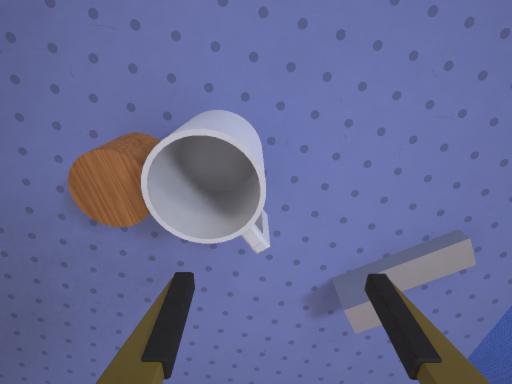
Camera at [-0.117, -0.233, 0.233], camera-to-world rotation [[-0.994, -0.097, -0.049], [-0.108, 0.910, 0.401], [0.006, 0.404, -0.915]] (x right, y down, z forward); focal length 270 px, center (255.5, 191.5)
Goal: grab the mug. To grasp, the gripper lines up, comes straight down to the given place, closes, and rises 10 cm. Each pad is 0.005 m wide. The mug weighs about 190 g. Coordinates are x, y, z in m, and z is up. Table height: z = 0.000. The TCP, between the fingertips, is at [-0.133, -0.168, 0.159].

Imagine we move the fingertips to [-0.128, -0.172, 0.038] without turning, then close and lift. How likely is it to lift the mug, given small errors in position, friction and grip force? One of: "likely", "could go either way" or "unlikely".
likely

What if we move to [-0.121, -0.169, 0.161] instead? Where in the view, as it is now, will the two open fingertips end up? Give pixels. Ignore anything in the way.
[157, 276] and [333, 277]

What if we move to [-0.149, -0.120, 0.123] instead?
[235, 304] and [345, 304]

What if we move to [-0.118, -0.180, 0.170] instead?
[135, 270] and [342, 272]

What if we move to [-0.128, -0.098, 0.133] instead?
[192, 346] and [303, 347]

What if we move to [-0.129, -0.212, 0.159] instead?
[185, 158] and [395, 161]

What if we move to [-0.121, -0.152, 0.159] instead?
[161, 311] and [322, 311]
